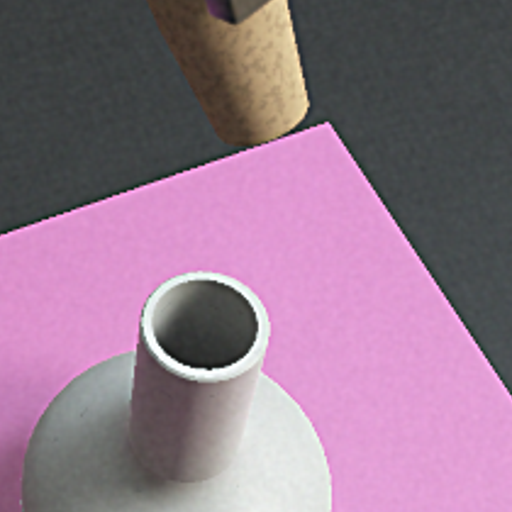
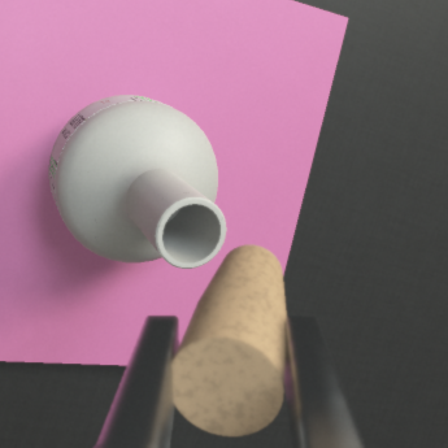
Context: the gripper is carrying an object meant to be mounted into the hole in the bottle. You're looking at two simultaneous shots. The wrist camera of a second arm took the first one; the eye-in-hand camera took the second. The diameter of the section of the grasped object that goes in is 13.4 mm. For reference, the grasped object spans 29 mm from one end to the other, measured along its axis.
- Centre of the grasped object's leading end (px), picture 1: (261, 117)
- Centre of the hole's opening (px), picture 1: (204, 323)
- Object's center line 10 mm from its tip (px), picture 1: (233, 40)
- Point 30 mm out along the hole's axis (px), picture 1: (230, 182)
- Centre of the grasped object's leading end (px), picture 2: (251, 272)
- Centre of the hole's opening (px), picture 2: (192, 233)
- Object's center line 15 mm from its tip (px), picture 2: (239, 323)
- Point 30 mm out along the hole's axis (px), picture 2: (245, 286)
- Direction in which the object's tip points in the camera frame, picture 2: [0.15, -0.28, 0.95]
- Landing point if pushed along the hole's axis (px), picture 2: (185, 212)
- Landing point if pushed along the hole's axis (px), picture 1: (226, 295)

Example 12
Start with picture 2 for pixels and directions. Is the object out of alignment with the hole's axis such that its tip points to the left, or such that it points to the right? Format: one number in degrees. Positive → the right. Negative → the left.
30.2

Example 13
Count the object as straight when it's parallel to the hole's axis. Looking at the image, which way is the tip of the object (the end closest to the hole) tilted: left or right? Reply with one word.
right

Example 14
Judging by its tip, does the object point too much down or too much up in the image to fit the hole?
up

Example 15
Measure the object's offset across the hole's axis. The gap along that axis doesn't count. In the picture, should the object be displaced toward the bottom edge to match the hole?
Yes

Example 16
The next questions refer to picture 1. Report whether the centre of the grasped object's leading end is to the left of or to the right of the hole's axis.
Right

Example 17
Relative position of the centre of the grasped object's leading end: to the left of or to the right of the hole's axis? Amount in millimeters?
2 mm right
